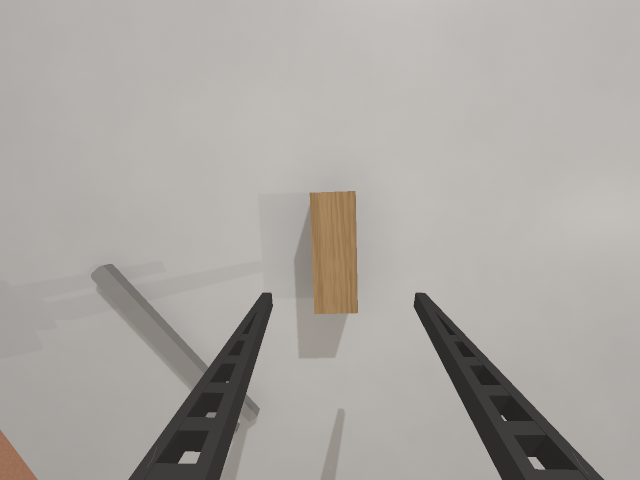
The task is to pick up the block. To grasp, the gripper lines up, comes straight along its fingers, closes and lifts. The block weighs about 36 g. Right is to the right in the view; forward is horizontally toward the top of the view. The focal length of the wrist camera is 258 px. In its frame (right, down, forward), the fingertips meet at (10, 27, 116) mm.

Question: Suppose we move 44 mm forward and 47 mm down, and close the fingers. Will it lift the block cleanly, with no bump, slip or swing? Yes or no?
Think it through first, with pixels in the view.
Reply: Open fingertips: (286, 204) and (391, 203)
Their height above the table: 23 mm
Way in: clear.
The fingers overlap it by 8 mm from their tips.
Width at the pads: 26 mm
Once gripped, the pads press on it head-on.
Weight: about 36 g
Center of mass: (333, 250)
The pads can hold that.
Answer: Yes

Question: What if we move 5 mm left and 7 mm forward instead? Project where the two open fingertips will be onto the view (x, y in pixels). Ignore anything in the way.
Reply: (261, 284) and (404, 284)

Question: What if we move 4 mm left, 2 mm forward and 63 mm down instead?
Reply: (285, 265) and (377, 265)

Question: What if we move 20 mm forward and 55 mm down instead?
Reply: (288, 241) and (386, 240)

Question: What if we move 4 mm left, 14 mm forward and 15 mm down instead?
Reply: (269, 262) and (397, 262)

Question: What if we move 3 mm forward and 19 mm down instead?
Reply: (279, 281) and (402, 281)

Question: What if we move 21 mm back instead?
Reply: (273, 343) and (412, 344)

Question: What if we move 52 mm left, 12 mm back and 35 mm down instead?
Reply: (198, 297) and (305, 297)

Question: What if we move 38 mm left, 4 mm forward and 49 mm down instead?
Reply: (228, 266) and (327, 265)
